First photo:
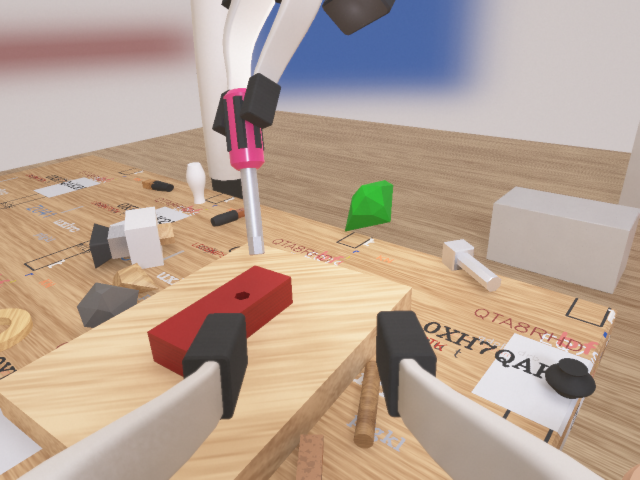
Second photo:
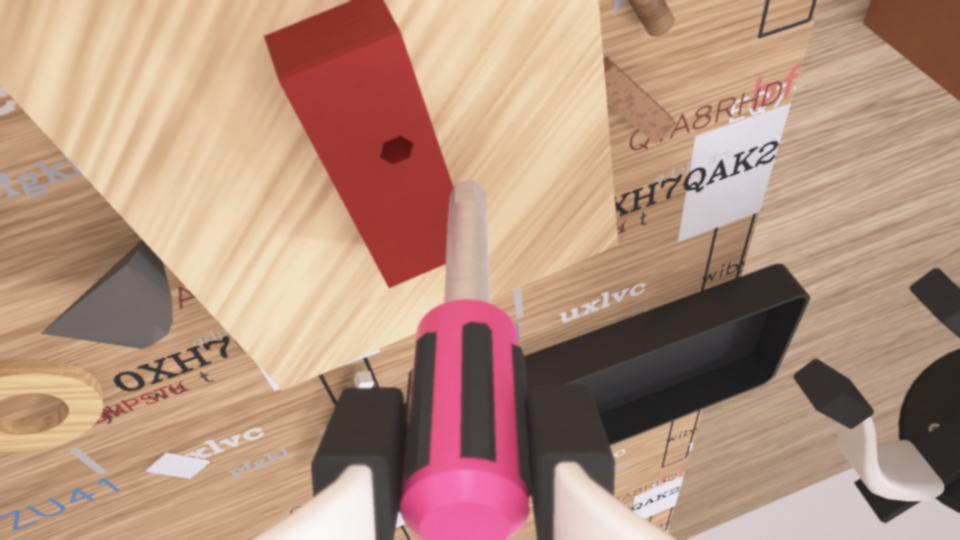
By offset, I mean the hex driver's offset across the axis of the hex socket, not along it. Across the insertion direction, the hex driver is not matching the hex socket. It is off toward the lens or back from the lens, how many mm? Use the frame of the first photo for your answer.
Toward the lens, 4.6 mm.
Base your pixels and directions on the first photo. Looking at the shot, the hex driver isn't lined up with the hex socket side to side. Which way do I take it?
Left
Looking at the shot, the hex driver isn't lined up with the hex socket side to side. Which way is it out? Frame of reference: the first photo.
Right
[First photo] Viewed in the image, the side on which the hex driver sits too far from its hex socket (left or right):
Right
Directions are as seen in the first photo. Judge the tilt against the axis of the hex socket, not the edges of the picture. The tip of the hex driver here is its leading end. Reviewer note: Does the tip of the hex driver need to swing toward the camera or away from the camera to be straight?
The tip needs to swing 23.6° away from the camera.
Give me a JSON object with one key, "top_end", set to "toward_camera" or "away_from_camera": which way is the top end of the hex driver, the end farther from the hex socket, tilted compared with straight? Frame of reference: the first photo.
{"top_end": "away_from_camera"}
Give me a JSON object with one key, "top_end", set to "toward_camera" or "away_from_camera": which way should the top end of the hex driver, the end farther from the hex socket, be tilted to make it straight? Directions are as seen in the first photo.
{"top_end": "toward_camera"}
